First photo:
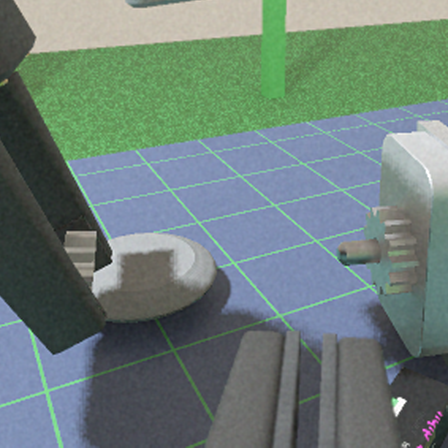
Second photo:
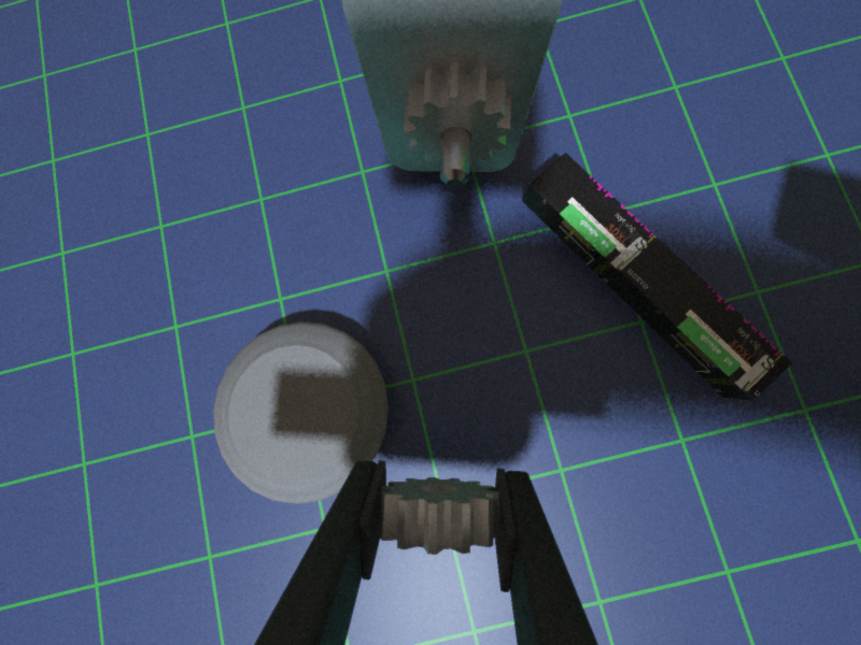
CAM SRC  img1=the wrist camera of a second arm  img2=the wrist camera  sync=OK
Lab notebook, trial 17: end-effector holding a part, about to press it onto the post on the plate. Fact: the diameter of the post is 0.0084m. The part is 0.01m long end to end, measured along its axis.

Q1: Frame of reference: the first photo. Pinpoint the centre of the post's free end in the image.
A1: [337, 254]
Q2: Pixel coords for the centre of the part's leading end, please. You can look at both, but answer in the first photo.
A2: [93, 279]
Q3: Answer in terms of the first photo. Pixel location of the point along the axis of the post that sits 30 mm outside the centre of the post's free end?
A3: [254, 262]
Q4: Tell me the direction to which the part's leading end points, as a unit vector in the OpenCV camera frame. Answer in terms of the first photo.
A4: [0.96, 0.07, 0.27]
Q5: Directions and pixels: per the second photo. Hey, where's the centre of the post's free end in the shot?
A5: [454, 183]
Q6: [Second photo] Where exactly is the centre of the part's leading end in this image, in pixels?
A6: [439, 488]
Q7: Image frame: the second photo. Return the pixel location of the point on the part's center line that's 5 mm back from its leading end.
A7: [439, 509]
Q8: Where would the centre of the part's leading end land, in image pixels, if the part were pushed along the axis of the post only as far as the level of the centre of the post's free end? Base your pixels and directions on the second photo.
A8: [452, 184]
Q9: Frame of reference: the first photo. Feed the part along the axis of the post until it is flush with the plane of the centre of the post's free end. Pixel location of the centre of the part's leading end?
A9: [337, 255]
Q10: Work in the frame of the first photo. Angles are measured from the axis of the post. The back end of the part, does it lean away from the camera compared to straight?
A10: No
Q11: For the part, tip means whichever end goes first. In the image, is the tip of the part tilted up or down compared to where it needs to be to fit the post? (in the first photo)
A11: down
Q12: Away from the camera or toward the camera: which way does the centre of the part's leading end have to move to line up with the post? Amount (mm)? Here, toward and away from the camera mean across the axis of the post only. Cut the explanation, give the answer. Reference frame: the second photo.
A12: Toward, 0.7 mm
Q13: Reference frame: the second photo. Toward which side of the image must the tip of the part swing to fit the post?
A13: Right
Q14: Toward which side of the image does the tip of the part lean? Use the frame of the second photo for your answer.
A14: Left
